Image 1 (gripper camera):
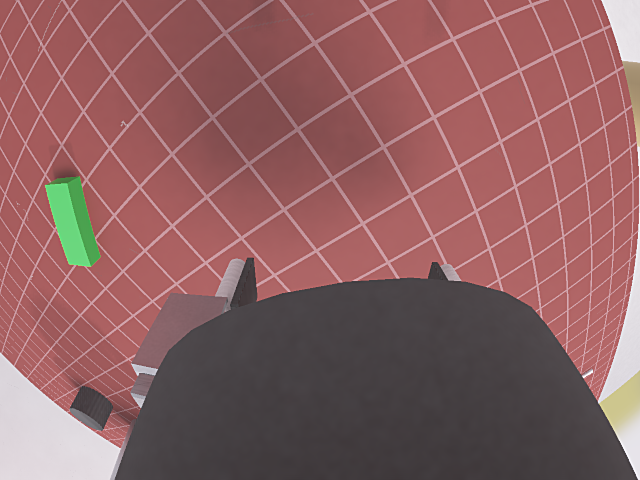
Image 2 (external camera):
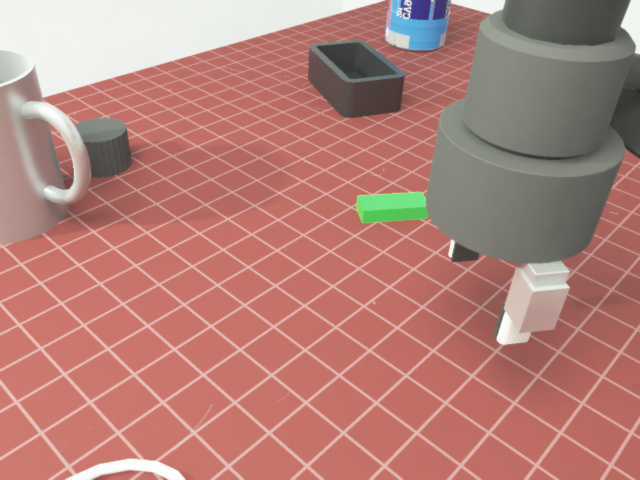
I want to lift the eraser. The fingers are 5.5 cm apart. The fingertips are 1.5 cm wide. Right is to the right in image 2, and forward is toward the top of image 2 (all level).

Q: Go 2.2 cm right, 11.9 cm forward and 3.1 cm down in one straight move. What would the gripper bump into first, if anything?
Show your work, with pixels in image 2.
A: Path of the gripper's tip: (484, 295) to (470, 214)
Height above the table: 4.7 cm to 1.7 cm
Nothing is in the way.
Answer: Nothing
